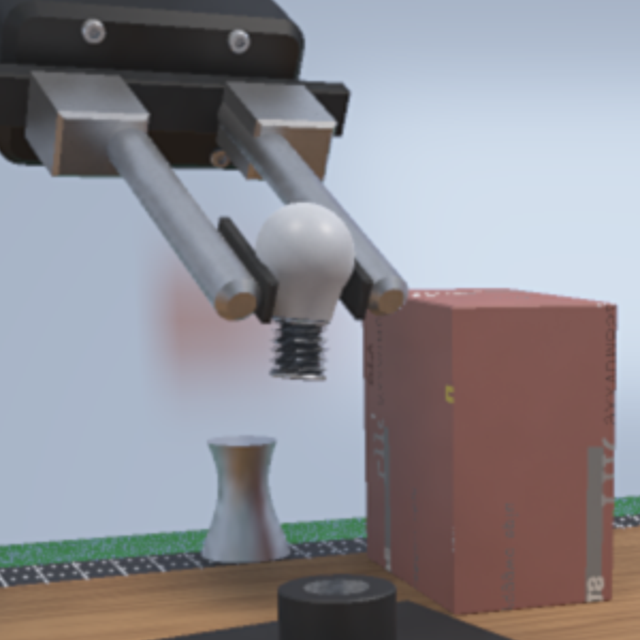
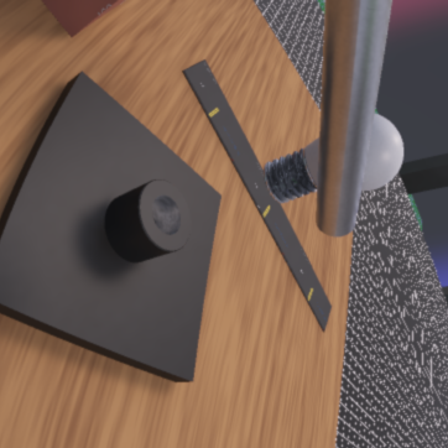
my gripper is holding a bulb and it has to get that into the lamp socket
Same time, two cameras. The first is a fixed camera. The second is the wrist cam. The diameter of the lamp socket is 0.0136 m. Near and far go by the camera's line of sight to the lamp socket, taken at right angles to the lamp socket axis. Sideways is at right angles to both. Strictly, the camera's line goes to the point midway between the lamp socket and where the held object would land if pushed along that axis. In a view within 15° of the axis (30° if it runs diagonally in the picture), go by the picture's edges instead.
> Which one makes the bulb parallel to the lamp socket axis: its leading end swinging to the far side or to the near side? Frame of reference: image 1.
far side
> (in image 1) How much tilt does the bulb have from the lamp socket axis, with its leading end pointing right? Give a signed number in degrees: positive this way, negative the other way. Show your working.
Leading end at x=297, y=378
30 mm back along its center line: x=306, y=226
If it were straight, that would be at x=293, y=225
The difference has a component of 13.5 px right
At about 5.12 px/mm, that's 13.5 / 5.12 = 2.6 mm
Its tail end leans asin(2.6 / 30) = 5° that way, so its leading end points left
=> -5
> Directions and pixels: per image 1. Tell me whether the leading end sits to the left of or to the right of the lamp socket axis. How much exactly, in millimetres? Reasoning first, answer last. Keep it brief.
Leading end at x=297, y=378, lamp socket at x=336, y=586
Gap along the axis ≈ 43.4 mm
Pushed straight in, it lands at x=304, y=587
Its miss has a component of 32.6 px left
Scale that way ≈ 4.85 px/mm
Offset = 32.6 / 4.85 = 6.7 mm
=> left, 6.7 mm
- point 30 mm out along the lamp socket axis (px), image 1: x=333, y=444
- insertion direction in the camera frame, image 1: [-0.01, 0.97, 0.25]
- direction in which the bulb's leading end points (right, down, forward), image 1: [-0.09, 0.98, 0.19]
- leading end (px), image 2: x=274, y=183
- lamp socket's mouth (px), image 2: x=166, y=214
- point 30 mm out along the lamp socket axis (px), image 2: x=242, y=187
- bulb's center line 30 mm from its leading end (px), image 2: x=383, y=144
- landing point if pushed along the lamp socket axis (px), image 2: x=155, y=223
